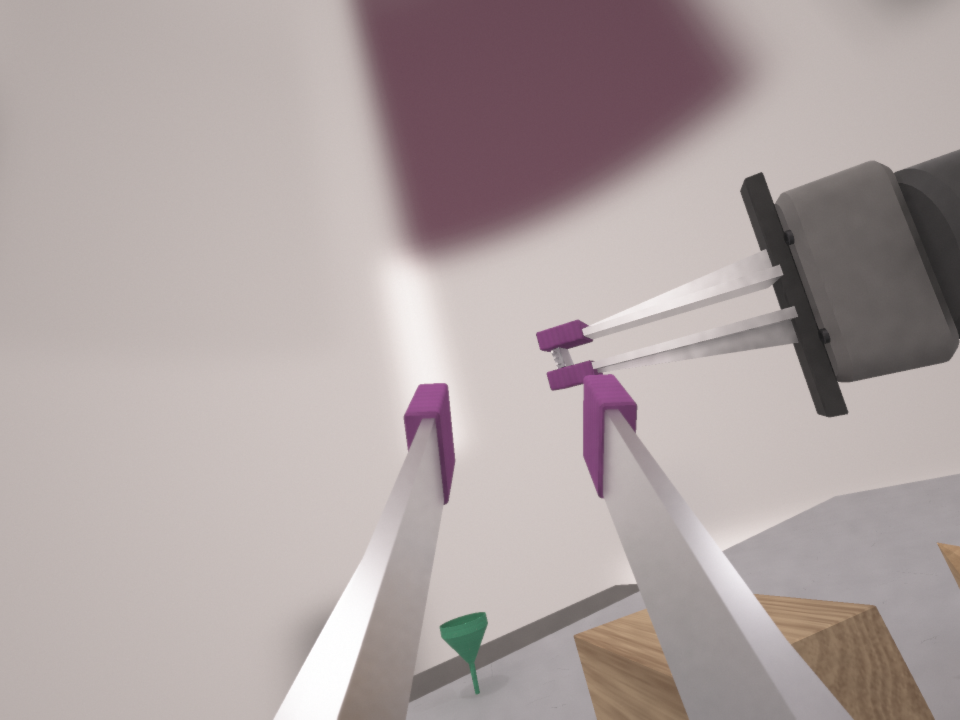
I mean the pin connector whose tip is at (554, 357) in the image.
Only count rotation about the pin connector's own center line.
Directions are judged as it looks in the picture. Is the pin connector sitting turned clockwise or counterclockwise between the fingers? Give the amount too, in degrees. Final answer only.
counterclockwise, 6 degrees

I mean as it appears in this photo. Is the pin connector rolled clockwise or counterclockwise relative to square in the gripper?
counterclockwise
